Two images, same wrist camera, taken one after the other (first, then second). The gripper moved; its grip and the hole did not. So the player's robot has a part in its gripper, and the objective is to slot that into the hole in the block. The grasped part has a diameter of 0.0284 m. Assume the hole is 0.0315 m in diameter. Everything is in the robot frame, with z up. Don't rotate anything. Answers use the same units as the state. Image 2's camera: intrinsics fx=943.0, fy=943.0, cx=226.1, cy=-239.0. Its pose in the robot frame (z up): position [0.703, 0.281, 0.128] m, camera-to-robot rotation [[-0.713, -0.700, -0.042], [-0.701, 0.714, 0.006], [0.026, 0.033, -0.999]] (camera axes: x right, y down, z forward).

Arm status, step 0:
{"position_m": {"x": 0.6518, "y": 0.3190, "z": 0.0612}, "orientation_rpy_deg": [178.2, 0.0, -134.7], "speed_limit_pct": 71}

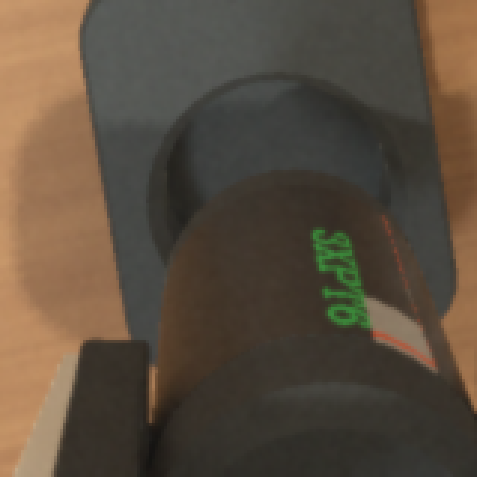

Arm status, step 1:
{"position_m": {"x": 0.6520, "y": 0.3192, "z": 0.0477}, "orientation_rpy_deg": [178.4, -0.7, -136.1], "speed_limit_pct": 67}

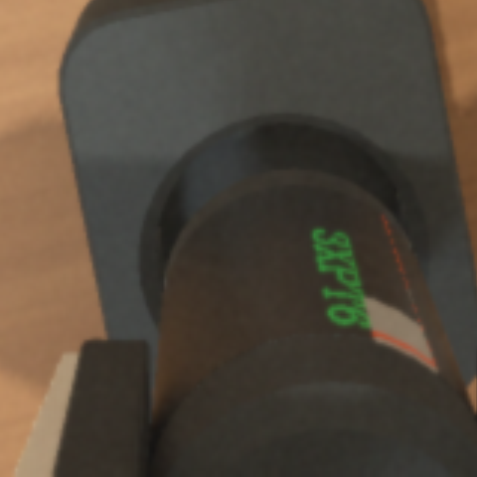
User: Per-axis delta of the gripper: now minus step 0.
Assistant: {"x": 0.0002, "y": 0.0002, "z": -0.0135}
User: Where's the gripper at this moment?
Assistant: {"x": 0.6520, "y": 0.3192, "z": 0.0477}
